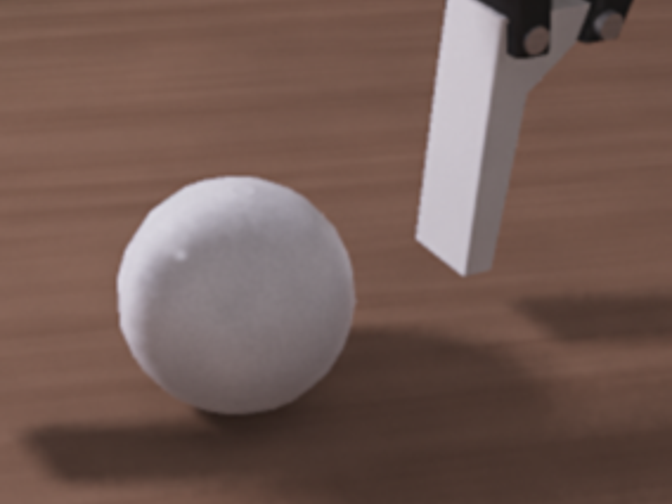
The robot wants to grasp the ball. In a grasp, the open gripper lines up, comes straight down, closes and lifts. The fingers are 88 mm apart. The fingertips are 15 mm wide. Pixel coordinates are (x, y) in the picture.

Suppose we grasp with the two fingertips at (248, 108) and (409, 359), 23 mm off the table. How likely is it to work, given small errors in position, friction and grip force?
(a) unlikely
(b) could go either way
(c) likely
a
